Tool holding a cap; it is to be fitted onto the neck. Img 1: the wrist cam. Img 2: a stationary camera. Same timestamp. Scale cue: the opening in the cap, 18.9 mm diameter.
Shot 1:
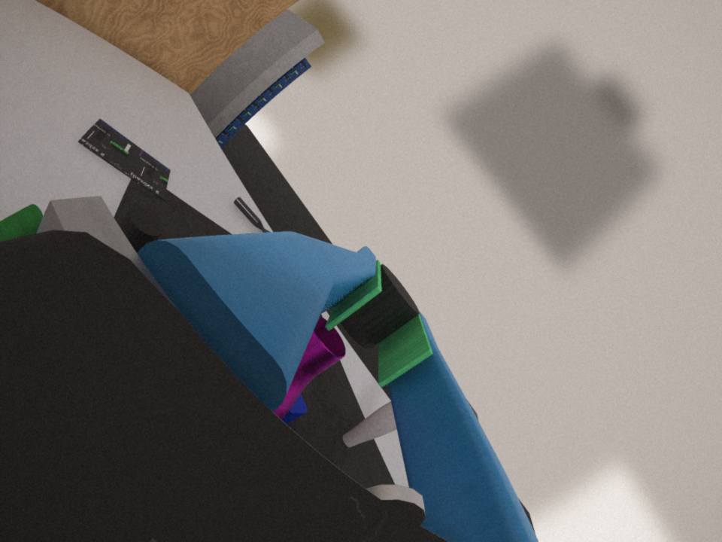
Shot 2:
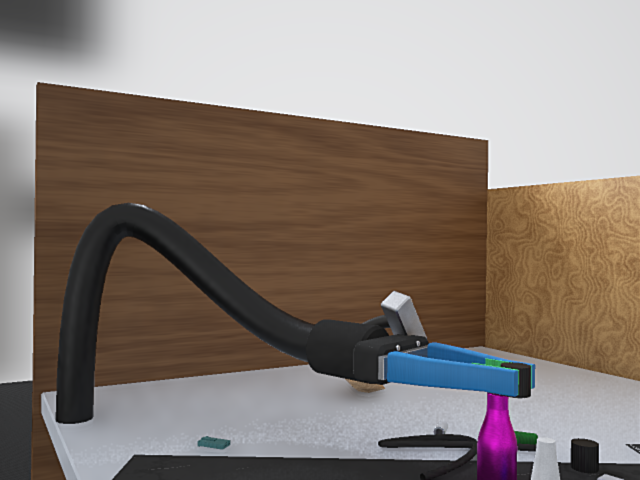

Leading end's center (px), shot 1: (353, 324)
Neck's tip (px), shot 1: (329, 335)
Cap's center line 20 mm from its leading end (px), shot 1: (392, 294)
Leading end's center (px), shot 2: (515, 394)
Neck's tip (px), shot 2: (497, 393)
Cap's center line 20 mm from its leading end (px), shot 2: (515, 370)
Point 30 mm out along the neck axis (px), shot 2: (498, 357)
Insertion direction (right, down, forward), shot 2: [-0.01, 1.00, 0.00]
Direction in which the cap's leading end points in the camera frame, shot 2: [-0.01, 1.00, 0.00]
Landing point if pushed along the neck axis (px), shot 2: (515, 398)
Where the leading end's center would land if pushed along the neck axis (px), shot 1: (346, 328)

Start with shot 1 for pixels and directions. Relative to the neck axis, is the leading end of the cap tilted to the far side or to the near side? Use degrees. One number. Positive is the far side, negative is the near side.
0

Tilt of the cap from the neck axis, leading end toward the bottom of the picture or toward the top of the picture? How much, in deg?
0 degrees

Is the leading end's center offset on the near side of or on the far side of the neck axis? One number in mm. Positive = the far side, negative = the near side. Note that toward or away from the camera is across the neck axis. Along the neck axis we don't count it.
+19.3
